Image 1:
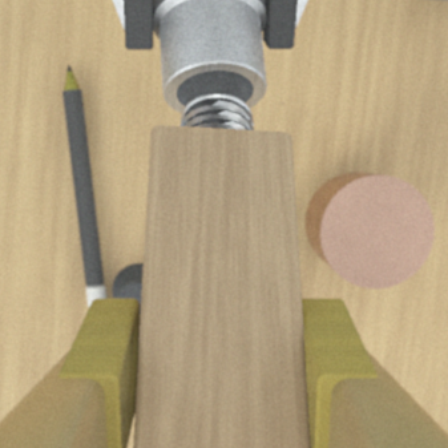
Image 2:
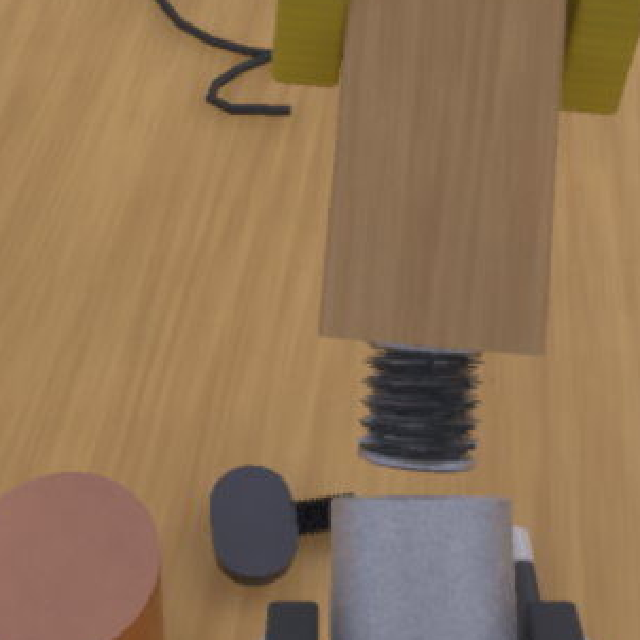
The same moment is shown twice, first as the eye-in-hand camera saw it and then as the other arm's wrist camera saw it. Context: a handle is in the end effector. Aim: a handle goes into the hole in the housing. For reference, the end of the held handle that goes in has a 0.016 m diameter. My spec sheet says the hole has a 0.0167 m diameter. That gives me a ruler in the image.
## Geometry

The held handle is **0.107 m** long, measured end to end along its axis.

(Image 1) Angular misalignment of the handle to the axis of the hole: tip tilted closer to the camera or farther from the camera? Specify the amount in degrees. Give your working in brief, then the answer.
If it were straight, the handle would be seen about 60° from end-on
It's seen about 48° from end-on
Its rear end leans 60 - 48 = 12° closer to the camera, so its tip points farther from the camera
Final answer: Farther, 12°
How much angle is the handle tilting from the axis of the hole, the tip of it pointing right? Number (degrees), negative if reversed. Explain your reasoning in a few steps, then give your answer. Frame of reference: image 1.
Tip at [216, 116]
50 mm back along its center line: [216, 323]
If it were straight, that would be at [234, 341]
The difference has a component of 15.8 px left
At about 5.29 px/mm, that's 15.8 / 5.29 = 3.0 mm
Its rear end leans asin(3.0 / 50) = 3° that way, so its tip points right
Final answer: 3
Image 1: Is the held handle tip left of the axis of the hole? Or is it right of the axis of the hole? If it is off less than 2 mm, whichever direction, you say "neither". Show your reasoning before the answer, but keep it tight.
Tip at [216, 116], hole at [215, 92]
Gap along the axis ≈ 4.4 mm
Pushed straight in, it lands at [215, 99]
Its miss has a component of 0.0 px right
Scale that way ≈ 4.6 px/mm
Offset = 0.0 / 4.6 = 0.0 mm
Final answer: neither
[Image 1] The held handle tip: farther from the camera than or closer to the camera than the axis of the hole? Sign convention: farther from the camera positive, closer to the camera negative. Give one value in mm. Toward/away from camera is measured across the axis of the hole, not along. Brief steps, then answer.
Image 1: tip at [216, 116], hole at [215, 92]
Image 2: tip at [416, 462], hole at [420, 497]
Let g be the gap along the axis, d the offset away from image 1's camera, and s the offset to the right in image 1
s ≈ 0.0 mm
In image 1 it looks 5.1 mm out along the axis: 0.85 g + 0.53 d = 5.1
In image 2 it looks 4.4 mm out along the axis: 1.0 g - 0.02 d = 4.4
Solving: g = 4.4 mm, d = 2.5 mm
Final answer: 2.5
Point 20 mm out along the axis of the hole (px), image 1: [221, 176]
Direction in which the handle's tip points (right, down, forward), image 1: [0.00, -0.86, 0.52]
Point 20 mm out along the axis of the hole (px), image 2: [417, 336]
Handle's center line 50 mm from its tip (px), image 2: [445, 78]
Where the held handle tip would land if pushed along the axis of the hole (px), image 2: [416, 498]
